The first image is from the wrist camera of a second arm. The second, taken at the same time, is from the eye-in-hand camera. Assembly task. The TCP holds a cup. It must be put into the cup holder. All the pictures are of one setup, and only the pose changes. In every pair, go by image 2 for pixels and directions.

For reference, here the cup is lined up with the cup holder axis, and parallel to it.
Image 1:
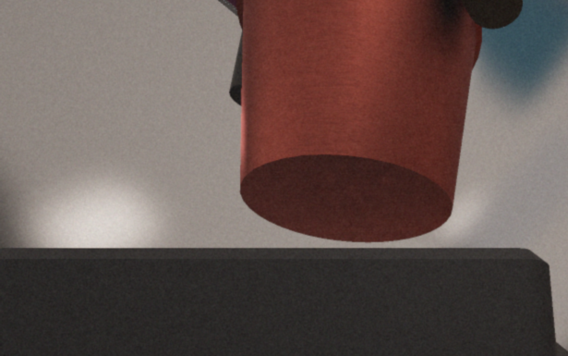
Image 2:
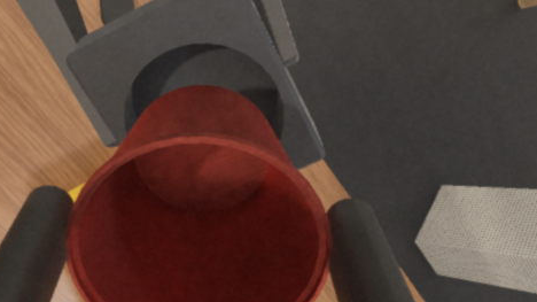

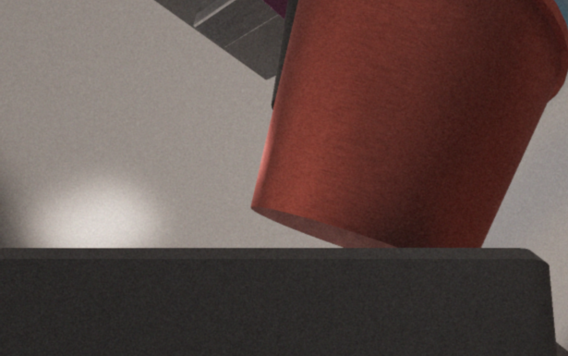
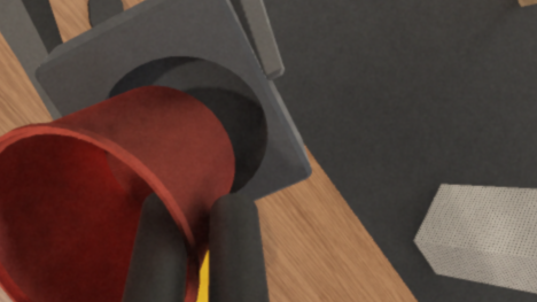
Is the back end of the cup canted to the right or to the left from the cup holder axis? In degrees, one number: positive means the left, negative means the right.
20.3

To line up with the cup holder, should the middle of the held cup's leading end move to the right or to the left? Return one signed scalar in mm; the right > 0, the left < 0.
4.4

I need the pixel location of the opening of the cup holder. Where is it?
(182, 136)

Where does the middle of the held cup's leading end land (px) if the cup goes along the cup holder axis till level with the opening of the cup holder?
(168, 134)

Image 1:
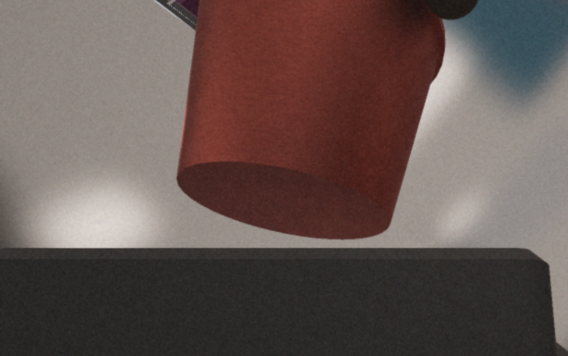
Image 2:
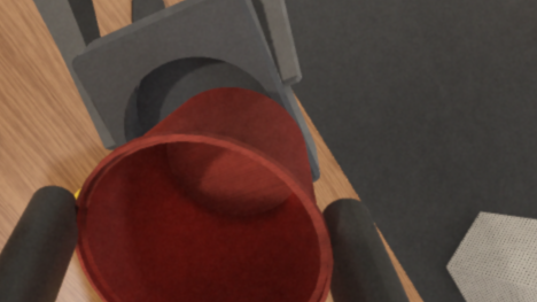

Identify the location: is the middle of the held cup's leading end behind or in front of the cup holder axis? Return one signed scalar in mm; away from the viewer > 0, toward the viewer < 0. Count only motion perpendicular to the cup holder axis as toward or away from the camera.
-6.4

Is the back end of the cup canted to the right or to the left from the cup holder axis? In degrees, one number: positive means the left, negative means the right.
6.1

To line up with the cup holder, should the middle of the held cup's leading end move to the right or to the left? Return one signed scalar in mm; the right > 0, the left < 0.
-11.8

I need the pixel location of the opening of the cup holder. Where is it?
(200, 131)

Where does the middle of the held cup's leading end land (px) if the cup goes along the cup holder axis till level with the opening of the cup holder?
(238, 122)

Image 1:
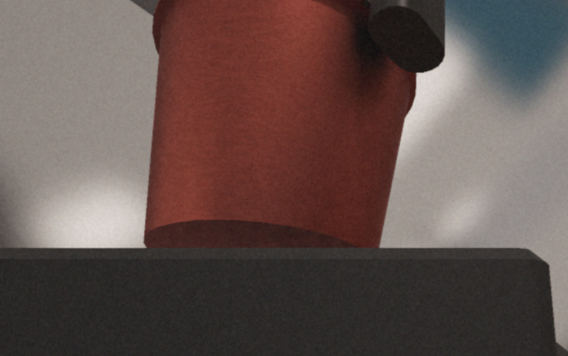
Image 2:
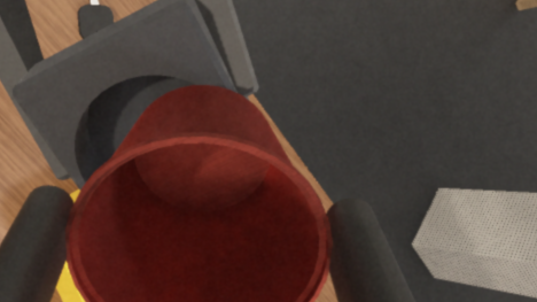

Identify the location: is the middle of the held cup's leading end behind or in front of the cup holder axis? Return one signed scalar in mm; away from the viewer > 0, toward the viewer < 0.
-8.5

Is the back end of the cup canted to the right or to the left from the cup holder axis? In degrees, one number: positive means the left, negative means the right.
0.0

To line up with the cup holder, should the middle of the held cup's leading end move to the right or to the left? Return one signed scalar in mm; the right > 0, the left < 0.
-13.6

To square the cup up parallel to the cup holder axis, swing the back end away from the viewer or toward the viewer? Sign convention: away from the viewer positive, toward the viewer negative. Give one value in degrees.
0.0

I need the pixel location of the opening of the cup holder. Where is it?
(158, 153)

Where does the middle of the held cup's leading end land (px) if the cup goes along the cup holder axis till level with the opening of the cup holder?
(203, 135)

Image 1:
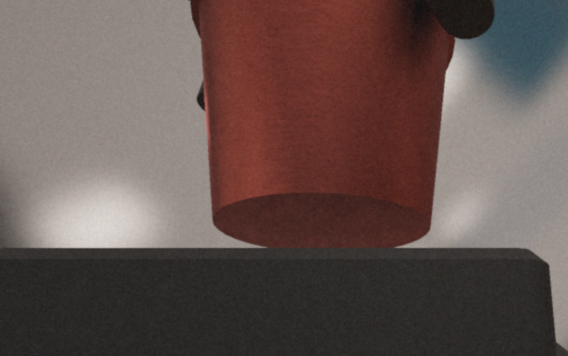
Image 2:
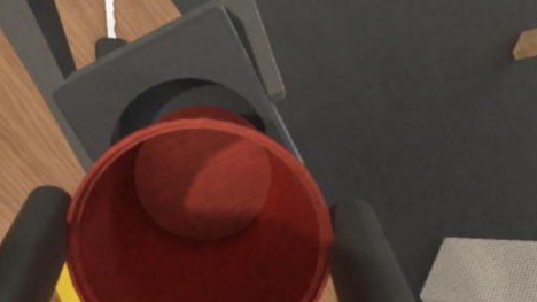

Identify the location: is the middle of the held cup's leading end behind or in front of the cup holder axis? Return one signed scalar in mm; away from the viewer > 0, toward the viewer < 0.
-1.7

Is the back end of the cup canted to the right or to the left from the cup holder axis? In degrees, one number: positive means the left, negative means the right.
0.4

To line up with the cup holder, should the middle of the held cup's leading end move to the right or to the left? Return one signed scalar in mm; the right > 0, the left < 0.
-4.4

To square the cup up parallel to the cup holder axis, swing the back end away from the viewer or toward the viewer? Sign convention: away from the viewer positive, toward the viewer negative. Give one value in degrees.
5.9

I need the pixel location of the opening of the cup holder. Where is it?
(190, 155)

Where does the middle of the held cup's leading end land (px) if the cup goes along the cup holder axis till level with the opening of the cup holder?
(203, 152)

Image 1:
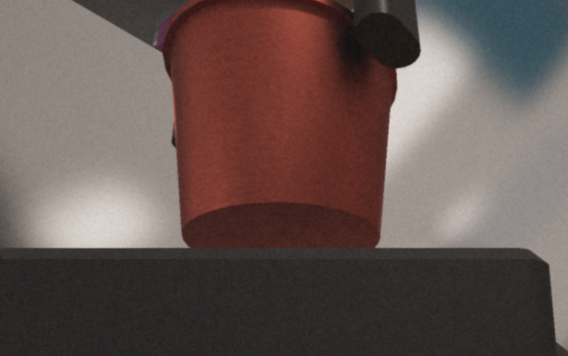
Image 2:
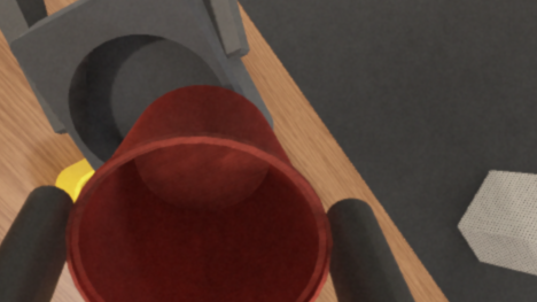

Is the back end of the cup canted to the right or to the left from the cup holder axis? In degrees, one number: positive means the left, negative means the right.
-4.4

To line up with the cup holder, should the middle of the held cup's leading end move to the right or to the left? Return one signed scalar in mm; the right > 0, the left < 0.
-20.5

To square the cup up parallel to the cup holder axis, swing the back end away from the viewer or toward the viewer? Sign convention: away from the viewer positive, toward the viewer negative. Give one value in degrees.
4.6

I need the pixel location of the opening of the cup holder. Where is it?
(147, 111)

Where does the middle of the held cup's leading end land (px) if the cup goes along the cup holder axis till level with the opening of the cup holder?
(209, 121)
